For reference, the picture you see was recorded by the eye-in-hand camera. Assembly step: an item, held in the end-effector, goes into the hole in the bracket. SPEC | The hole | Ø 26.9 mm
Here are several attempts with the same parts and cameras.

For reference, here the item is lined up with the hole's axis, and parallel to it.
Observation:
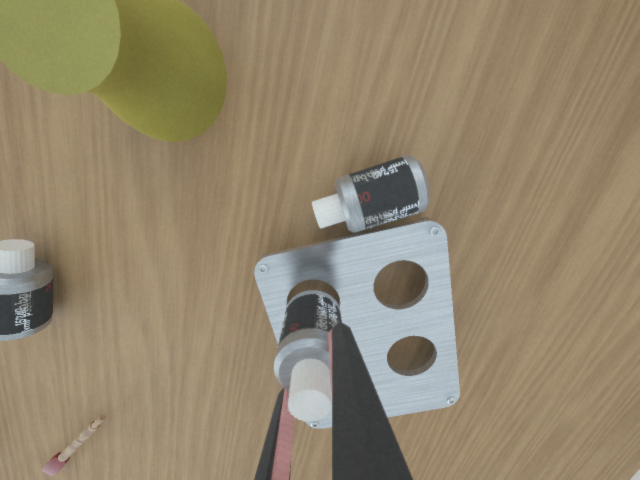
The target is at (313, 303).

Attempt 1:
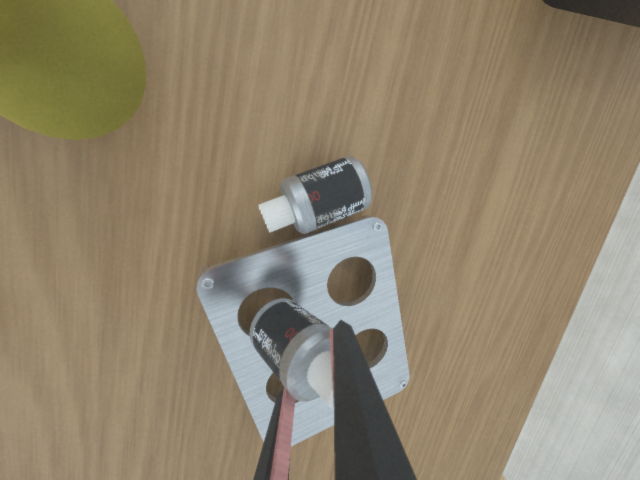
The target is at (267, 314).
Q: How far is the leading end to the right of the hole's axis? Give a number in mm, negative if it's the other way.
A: 2.4
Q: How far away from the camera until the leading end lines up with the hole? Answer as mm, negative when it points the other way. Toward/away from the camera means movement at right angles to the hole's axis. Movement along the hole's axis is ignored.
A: -3.1
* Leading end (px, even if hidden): (275, 324)

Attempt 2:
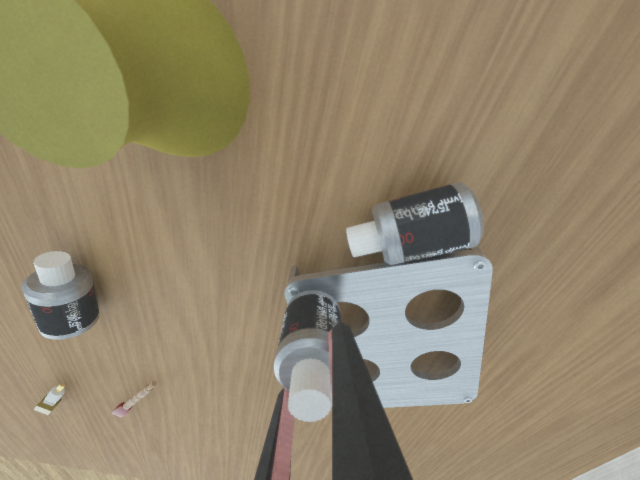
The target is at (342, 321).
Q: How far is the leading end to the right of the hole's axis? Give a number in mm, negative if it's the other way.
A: -14.6
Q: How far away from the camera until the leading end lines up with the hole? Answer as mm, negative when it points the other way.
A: 9.8
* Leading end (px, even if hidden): (313, 312)

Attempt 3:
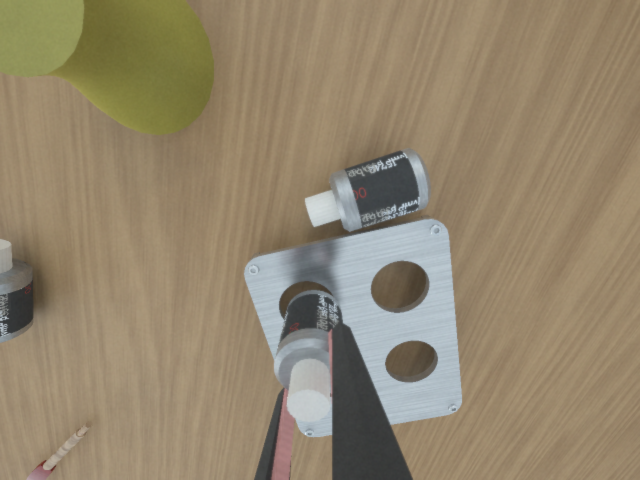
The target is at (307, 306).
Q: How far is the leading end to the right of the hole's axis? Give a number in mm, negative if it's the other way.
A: 3.5
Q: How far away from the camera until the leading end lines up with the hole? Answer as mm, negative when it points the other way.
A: -2.3
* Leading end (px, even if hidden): (314, 312)

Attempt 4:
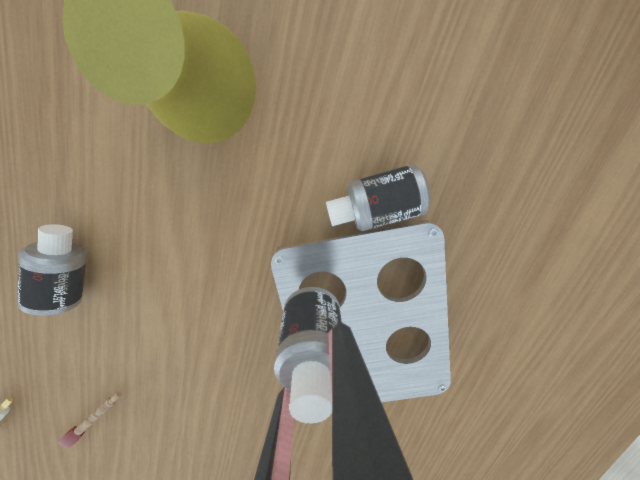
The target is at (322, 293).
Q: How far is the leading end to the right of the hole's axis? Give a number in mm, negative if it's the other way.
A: -5.1
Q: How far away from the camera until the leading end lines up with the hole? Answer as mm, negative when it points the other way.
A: 5.0
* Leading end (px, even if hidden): (311, 307)

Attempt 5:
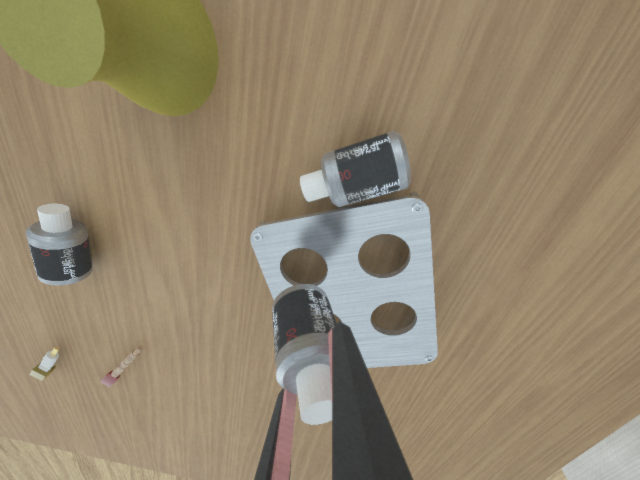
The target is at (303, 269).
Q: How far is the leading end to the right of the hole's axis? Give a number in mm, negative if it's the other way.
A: 2.7
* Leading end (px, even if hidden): (300, 303)

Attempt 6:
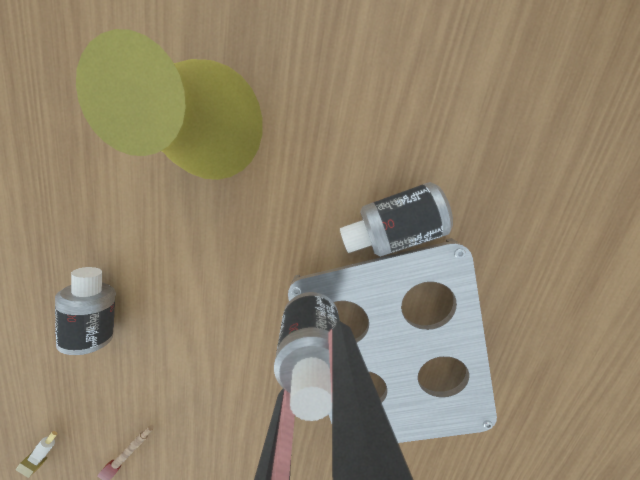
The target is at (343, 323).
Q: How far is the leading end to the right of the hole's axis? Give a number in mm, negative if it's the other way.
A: -16.6
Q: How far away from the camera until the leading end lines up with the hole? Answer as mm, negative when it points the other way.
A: 10.7
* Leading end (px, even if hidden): (310, 314)

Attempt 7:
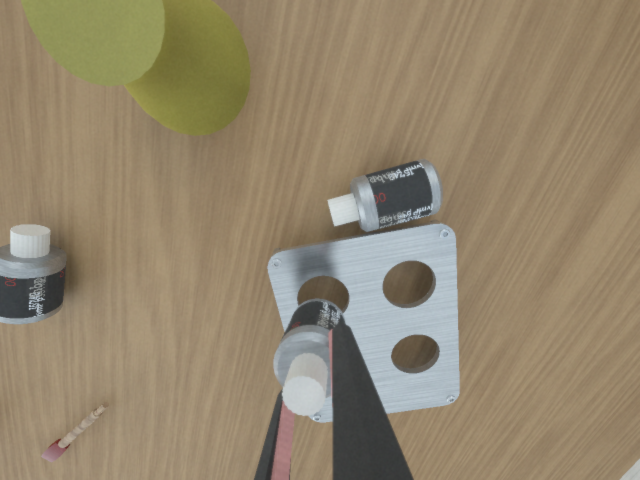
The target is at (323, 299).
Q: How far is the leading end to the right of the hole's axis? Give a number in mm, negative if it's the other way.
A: -2.4
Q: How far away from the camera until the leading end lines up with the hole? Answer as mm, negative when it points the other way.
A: -5.7
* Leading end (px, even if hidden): (318, 323)
